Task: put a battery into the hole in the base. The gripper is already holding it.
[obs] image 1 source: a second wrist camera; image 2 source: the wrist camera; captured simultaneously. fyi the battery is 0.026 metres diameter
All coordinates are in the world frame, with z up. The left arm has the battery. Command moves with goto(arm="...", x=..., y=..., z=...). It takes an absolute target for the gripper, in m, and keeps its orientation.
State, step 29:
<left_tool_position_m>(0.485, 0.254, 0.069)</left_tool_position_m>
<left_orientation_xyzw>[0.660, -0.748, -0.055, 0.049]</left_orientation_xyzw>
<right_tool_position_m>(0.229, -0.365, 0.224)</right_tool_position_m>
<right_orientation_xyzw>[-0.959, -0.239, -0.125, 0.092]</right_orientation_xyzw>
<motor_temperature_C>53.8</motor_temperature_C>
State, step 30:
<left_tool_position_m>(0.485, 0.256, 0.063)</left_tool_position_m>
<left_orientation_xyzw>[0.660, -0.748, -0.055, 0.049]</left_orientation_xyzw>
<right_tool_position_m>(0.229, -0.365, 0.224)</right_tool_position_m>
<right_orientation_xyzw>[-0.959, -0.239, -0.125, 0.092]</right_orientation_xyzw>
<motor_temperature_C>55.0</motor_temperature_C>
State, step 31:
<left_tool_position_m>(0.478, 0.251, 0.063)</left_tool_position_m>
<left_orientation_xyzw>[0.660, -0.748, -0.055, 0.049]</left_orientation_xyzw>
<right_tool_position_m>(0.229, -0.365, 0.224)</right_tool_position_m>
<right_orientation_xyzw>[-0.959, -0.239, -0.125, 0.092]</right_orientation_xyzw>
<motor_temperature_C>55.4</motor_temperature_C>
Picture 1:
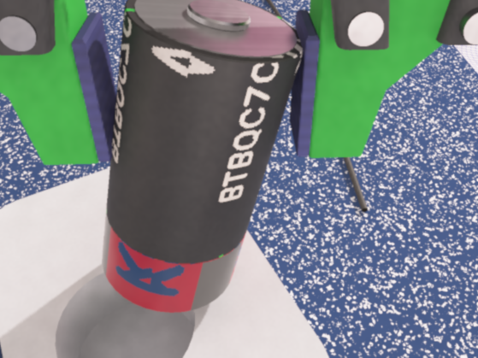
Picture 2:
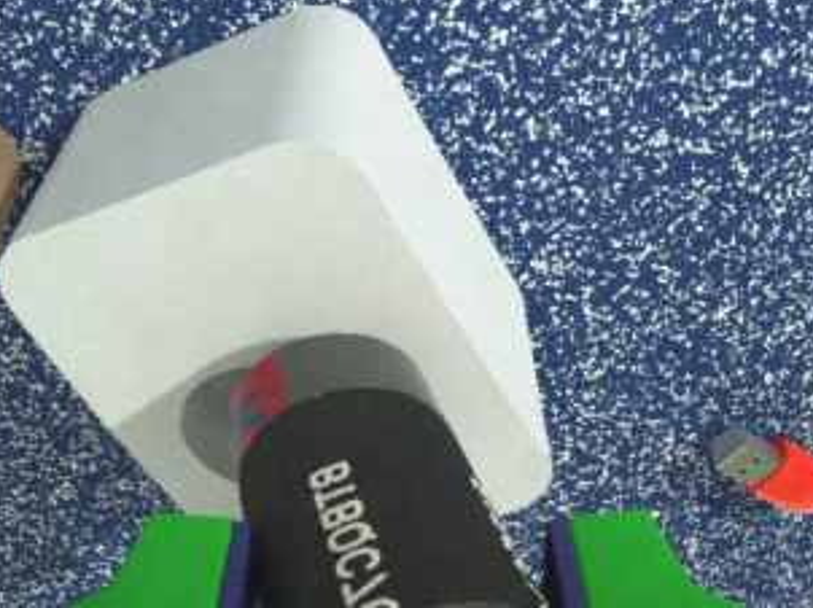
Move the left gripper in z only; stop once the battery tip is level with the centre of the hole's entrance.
goto(arm="left", x=0.478, y=0.251, z=0.057)
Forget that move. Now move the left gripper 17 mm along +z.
goto(arm="left", x=0.478, y=0.251, z=0.080)
